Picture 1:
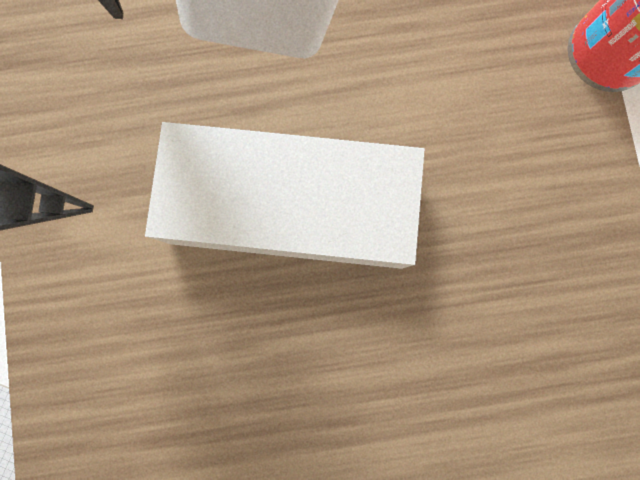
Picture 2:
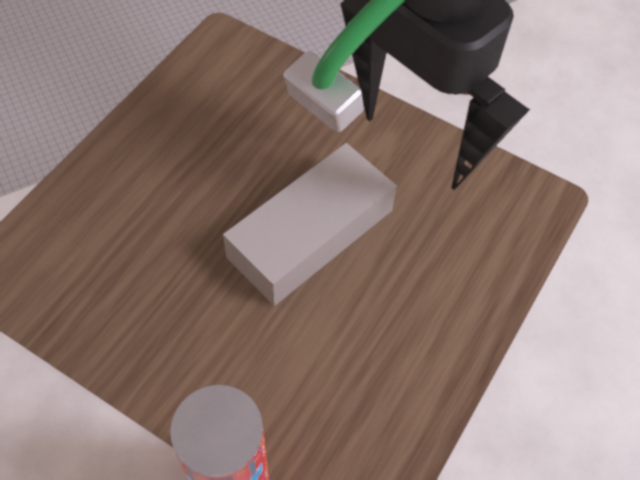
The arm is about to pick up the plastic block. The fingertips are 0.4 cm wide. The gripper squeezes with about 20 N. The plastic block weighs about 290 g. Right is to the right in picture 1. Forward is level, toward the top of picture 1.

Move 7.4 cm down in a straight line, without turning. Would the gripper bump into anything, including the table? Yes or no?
Yes
